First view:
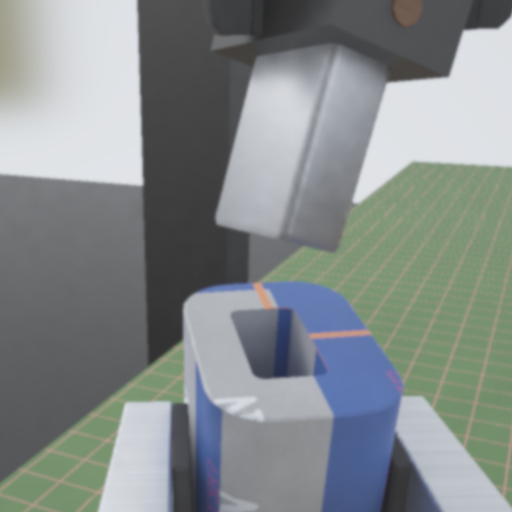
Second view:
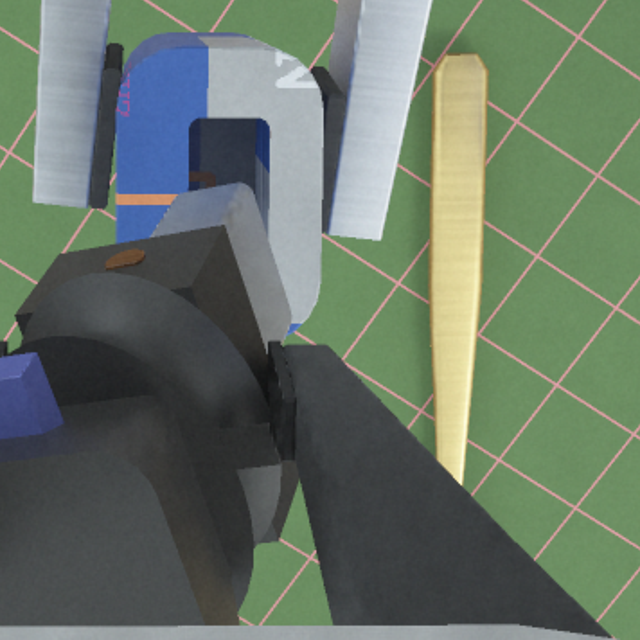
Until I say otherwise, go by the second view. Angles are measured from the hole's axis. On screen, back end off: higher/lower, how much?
Lower, 17.7°

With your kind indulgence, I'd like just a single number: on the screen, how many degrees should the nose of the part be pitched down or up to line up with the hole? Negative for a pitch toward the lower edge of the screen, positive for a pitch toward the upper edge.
-17.7°

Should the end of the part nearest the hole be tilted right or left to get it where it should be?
left

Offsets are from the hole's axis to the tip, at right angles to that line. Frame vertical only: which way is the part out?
Toward the bottom

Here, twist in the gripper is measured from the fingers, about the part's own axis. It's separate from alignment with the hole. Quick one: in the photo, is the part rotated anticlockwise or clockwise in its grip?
It's rotated anticlockwise in its grip.

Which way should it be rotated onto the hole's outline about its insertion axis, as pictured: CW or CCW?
CW

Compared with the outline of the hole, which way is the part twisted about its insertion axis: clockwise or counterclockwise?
It's twisted counterclockwise.

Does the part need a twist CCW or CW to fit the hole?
It needs a 16.3° twist CW.
